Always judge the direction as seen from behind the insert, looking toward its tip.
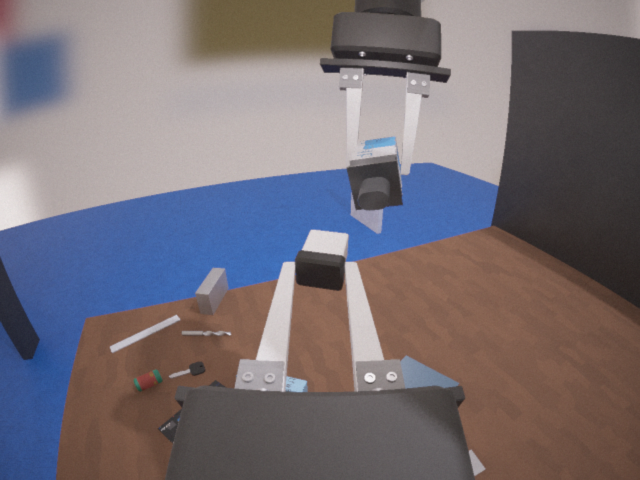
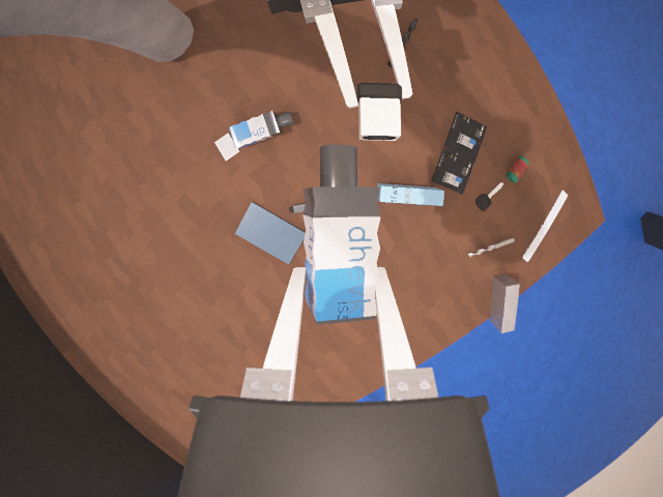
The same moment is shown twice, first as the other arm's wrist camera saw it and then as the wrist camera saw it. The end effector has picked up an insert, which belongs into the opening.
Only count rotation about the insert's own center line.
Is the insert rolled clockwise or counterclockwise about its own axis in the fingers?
Clockwise
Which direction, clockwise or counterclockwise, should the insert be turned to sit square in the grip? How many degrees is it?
14 degrees counterclockwise
